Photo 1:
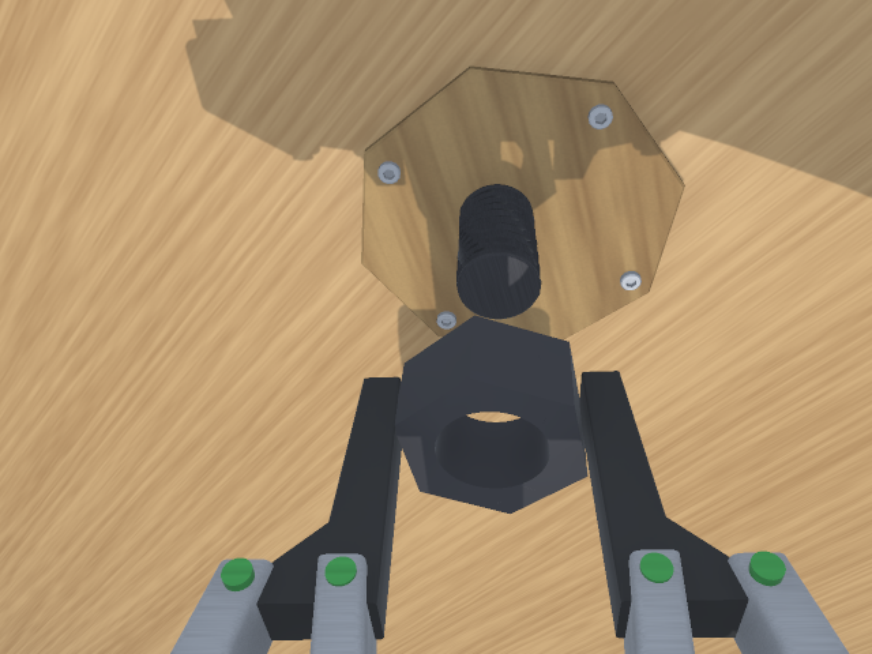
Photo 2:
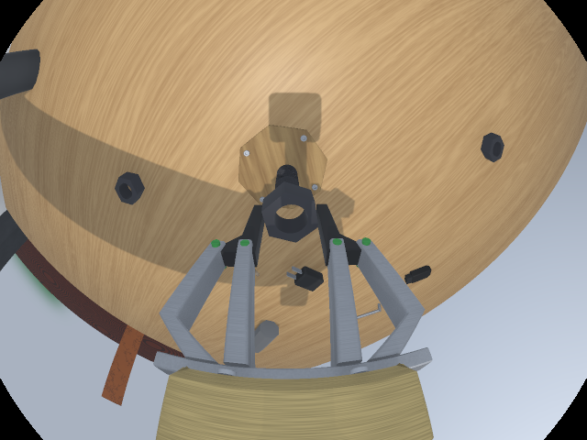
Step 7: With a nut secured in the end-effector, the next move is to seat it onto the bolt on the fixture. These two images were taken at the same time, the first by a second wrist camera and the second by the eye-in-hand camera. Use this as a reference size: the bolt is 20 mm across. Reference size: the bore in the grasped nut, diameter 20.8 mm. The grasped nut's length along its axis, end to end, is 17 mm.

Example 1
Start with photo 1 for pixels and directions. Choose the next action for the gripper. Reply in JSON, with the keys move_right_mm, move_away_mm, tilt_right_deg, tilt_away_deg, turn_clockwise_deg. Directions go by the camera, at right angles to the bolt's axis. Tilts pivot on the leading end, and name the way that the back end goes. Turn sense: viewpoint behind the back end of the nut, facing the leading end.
{"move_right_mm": 1.4, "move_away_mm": -0.4, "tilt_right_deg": 2, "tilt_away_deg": 0, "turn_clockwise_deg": 0}
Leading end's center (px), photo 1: (494, 386)
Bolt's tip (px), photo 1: (498, 288)
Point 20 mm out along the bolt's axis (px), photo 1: (500, 344)
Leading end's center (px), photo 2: (289, 206)
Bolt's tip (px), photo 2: (287, 187)
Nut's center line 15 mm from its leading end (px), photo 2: (290, 217)
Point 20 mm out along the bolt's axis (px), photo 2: (287, 198)
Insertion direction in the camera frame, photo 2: [-0.03, -0.54, 0.84]
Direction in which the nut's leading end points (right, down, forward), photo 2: [-0.07, -0.54, 0.84]
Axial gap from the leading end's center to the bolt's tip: 32.0 mm
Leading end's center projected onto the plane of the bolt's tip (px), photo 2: (288, 187)
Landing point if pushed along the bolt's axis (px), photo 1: (492, 290)

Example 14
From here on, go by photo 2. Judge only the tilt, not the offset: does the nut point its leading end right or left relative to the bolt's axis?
Left

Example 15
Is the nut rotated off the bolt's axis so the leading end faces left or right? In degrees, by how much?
Left, 2 deg

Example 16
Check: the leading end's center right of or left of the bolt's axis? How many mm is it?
Right, 1.4 mm

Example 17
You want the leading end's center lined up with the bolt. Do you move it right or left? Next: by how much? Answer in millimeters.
Left, 1.4 mm
